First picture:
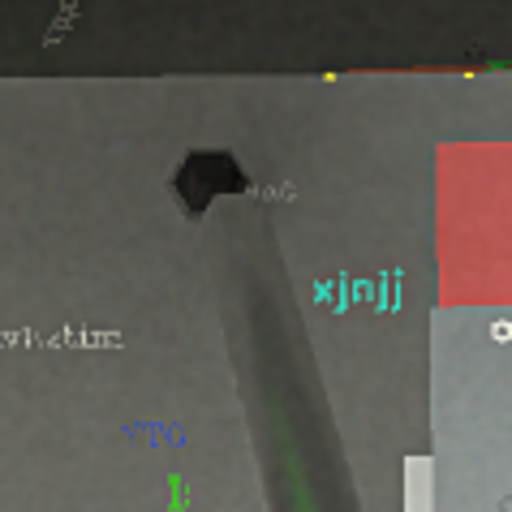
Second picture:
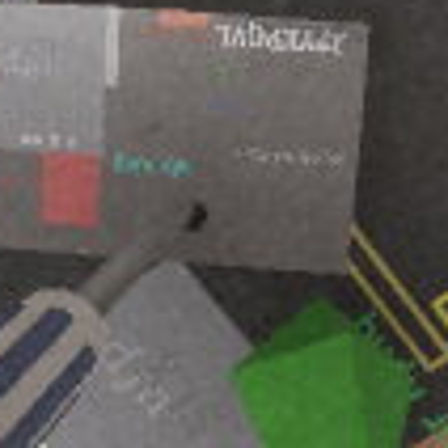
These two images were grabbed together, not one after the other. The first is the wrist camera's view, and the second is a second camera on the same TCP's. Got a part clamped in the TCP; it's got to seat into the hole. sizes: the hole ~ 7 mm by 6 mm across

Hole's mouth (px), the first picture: [210, 185]
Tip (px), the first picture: [233, 221]
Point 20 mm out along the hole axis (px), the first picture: [188, 280]
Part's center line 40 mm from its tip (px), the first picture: [292, 434]
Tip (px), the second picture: [180, 208]
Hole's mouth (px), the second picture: [191, 217]
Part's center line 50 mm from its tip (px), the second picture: [96, 296]
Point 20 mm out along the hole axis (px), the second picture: [181, 250]
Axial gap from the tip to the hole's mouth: 2.3 mm
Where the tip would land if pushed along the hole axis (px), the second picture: [181, 205]
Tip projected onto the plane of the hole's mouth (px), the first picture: [235, 211]
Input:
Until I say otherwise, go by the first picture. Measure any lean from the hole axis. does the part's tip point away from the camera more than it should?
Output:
yes
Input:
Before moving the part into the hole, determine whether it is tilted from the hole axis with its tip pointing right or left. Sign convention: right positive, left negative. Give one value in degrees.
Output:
-11
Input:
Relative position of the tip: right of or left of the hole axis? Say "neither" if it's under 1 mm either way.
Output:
Right
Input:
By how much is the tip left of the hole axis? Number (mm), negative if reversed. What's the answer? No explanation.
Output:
-2.7
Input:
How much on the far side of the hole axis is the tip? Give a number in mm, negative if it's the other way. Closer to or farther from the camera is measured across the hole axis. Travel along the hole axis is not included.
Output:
2.0
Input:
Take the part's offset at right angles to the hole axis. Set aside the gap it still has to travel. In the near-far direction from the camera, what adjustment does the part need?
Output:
Move it nearer the camera.
